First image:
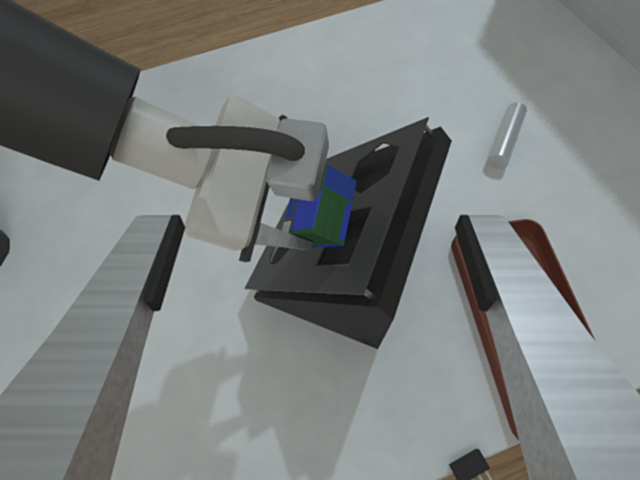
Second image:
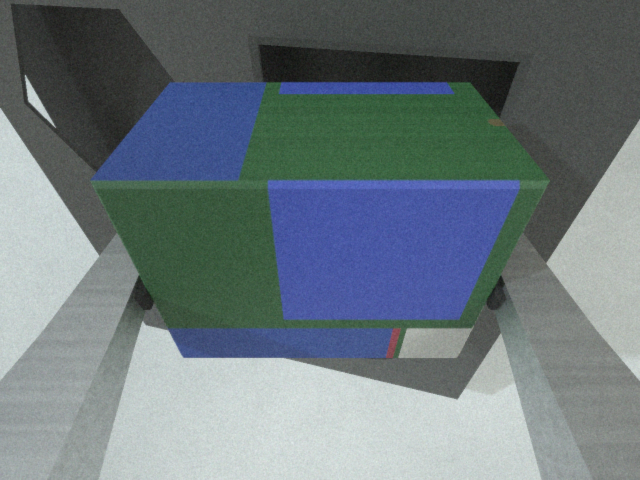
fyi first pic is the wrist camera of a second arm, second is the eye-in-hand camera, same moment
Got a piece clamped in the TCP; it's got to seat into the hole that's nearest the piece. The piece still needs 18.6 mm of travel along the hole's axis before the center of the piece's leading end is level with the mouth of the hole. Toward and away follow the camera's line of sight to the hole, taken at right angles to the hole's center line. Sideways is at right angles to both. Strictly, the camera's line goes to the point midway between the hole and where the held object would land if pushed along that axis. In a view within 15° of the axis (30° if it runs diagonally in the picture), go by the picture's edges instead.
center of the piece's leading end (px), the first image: (333, 215)
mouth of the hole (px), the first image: (342, 235)
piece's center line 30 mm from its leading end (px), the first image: (307, 203)
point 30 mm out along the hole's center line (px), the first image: (320, 217)
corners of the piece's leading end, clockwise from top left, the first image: (324, 190), (356, 182), (343, 245), (311, 247)
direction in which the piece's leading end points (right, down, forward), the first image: [0.75, 0.31, 0.59]
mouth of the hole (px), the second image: (371, 143)
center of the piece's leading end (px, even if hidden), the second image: (320, 176)
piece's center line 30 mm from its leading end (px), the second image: (320, 268)
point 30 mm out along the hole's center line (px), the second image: (350, 213)
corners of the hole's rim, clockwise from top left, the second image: (256, 45), (520, 63), (463, 222), (275, 194)
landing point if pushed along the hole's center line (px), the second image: (336, 138)
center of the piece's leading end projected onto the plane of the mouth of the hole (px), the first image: (346, 227)
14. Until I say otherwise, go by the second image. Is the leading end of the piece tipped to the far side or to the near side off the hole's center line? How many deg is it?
far side, 5.6°
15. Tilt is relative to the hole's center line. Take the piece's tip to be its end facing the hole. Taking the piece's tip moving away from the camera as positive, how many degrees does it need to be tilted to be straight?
-5.6°
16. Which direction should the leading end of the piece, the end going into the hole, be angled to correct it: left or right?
right
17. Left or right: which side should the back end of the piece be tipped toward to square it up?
Left
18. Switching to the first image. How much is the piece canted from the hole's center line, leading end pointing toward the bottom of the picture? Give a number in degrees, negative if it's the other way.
-11.6
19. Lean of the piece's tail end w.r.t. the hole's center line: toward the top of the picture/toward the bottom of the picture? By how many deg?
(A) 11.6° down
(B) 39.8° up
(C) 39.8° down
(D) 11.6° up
A
